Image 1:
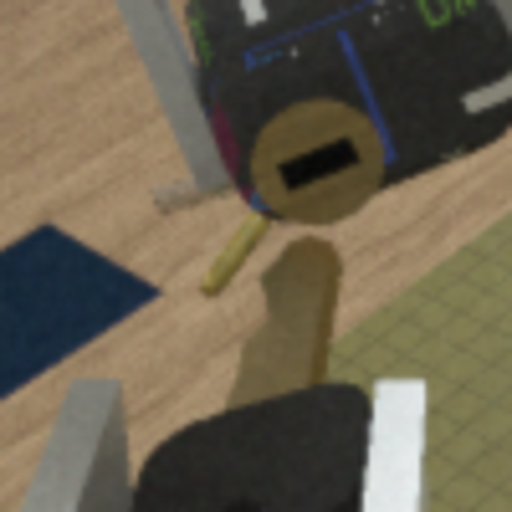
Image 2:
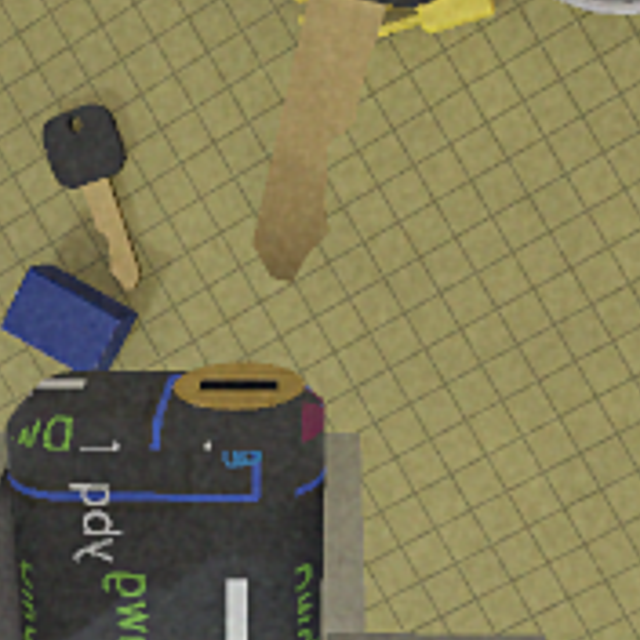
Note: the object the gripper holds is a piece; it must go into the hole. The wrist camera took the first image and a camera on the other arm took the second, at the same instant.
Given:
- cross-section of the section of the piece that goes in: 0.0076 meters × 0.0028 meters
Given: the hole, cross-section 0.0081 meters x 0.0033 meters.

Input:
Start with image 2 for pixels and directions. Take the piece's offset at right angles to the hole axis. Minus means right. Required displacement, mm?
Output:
4.7 mm
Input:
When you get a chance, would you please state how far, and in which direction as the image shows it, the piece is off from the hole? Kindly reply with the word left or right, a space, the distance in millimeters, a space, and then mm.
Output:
right 4.7 mm
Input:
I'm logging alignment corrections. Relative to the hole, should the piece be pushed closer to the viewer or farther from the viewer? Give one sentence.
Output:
It should be pushed closer to the viewer.
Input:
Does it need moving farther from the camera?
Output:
No.
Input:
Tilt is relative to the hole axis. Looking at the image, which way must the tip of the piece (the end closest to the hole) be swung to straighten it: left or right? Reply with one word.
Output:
right
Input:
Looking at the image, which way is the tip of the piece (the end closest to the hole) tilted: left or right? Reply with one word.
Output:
left
